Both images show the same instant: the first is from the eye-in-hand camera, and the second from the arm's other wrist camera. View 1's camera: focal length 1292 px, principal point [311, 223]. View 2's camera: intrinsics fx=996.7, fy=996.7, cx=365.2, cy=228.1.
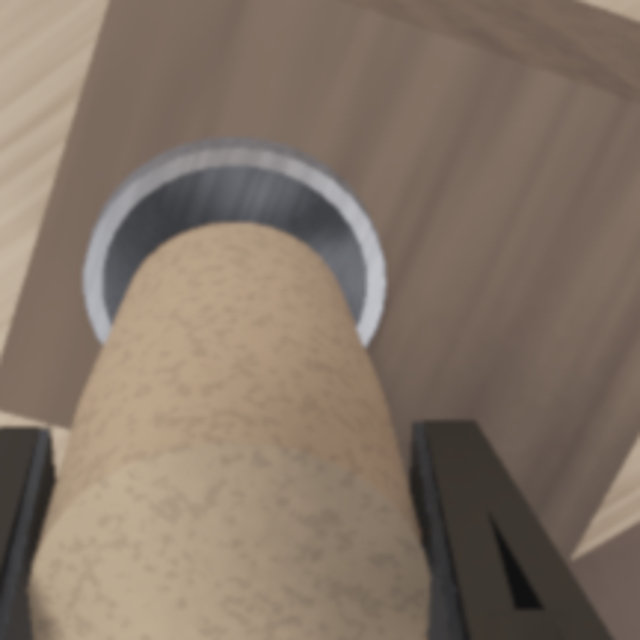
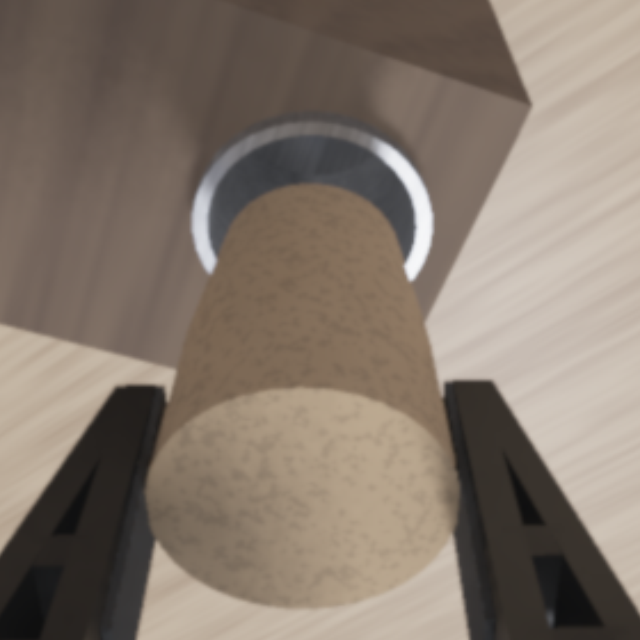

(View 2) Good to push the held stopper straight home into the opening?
Yes. It's lined up and straight, so guide it straight in.
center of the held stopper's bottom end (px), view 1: [235, 324]
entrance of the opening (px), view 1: [235, 287]
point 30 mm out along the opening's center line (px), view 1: [233, 452]
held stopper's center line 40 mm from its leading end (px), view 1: [231, 592]
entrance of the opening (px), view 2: [312, 229]
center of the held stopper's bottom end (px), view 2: [311, 261]
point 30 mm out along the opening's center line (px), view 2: [308, 371]
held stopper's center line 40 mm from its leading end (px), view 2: [304, 492]
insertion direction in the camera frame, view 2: [-0.03, -0.53, 0.85]
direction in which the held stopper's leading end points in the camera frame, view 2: [-0.03, -0.53, 0.85]
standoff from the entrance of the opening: 7.8 mm
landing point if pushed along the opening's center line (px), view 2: [312, 229]
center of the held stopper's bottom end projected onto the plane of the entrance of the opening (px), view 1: [235, 287]
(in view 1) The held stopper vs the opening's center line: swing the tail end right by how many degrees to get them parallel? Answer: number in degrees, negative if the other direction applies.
0
